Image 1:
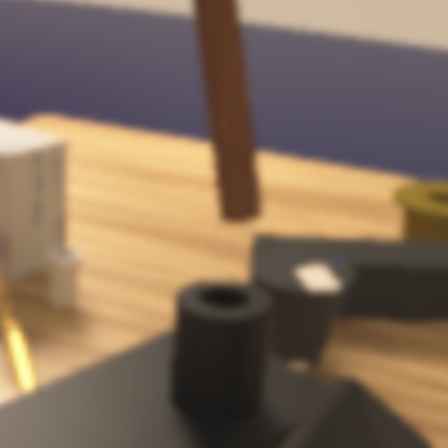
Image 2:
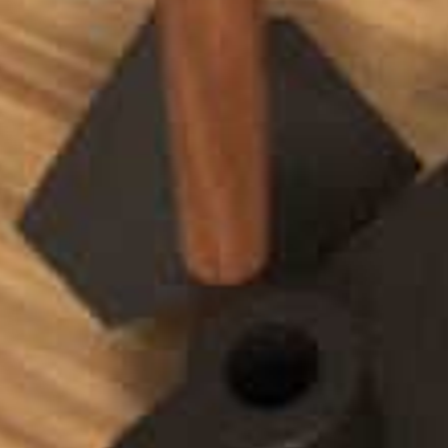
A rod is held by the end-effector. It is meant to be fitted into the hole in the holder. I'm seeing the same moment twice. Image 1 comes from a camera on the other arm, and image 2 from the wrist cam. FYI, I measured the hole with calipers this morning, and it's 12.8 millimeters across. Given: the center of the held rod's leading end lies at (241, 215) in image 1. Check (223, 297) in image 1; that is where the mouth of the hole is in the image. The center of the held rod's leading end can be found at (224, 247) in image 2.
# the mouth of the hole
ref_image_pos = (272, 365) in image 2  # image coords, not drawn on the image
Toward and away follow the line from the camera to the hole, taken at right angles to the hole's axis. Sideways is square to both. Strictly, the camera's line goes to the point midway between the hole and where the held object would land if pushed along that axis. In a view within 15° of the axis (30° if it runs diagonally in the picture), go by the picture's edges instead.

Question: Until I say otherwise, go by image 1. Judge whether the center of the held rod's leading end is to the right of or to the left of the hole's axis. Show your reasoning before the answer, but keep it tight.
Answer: Tip at (241, 215), hole at (223, 297)
Gap along the axis ≈ 23.2 mm
Pushed straight in, it lands at (234, 306)
Its miss has a component of 11.1 px right
Scale that way ≈ 4.16 px/mm
Offset = 11.1 / 4.16 = 2.7 mm
=> right
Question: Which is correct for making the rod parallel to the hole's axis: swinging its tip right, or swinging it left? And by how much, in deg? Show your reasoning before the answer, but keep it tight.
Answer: Tip at (241, 215)
30 mm back along its center line: (226, 91)
If it were straight, that would be at (250, 89)
The difference has a component of 23.3 px left
At about 4.47 px/mm, that's 23.3 / 4.47 = 5.2 mm
Its rear end leans asin(5.2 / 30) = 10° that way, so its tip points right
=> 10° left
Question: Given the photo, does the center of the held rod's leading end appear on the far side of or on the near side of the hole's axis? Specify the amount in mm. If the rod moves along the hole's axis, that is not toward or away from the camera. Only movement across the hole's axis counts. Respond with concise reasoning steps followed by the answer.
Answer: Image 1: tip at (241, 215), hole at (223, 297)
Image 2: tip at (224, 247), hole at (272, 365)
Let g be the gap along the axis, d the offset away from image 1's camera, and s the offset to the right in image 1
s ≈ 2.7 mm
In image 1 it looks 19.2 mm out along the axis: 0.91 g + 0.41 d = 19.2
In image 2 it looks 15.5 mm out along the axis: 0.45 g - 0.74 d + 0.5 s = 15.5
Solving: g = 23.3 mm, d = -4.9 mm
=> 4.9 mm to the near side
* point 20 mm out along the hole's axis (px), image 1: (229, 220)
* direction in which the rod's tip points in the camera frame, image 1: [0.15, 0.95, 0.28]
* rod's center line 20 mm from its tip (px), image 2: (219, 160)
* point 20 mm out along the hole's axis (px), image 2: (242, 297)
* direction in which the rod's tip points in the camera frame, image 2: [-0.18, 0.50, 0.85]
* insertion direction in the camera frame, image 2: [0.00, 0.50, 0.87]
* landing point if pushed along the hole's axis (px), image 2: (261, 329)
